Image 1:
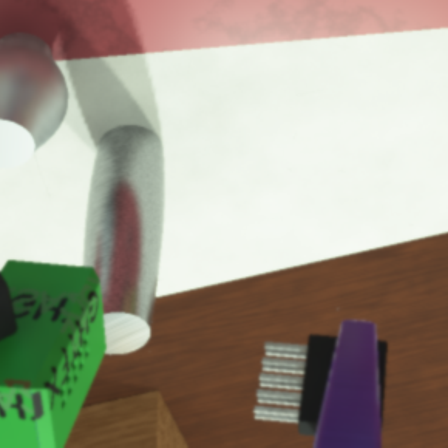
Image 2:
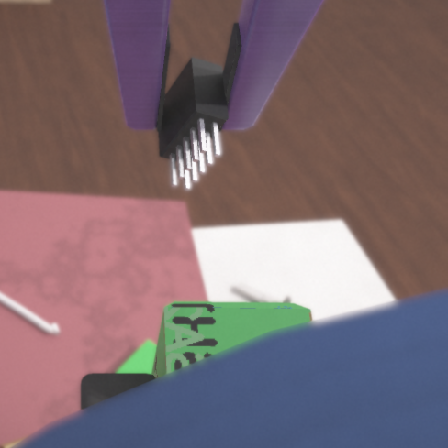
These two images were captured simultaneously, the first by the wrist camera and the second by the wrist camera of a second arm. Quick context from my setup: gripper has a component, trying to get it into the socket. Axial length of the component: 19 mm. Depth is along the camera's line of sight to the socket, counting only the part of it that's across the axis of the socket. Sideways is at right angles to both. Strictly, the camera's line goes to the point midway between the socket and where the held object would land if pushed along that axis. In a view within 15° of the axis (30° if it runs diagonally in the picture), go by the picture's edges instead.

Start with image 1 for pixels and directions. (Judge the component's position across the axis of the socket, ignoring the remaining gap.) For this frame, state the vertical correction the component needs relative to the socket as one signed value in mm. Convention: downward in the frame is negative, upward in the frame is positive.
-1.3 mm
